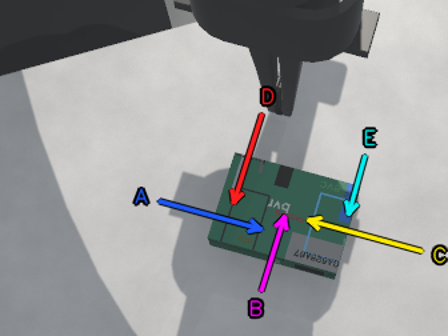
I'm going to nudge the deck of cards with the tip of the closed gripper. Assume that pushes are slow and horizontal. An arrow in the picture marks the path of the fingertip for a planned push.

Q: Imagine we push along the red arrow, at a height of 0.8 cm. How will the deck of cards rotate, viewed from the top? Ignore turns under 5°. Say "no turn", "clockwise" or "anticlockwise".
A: anticlockwise
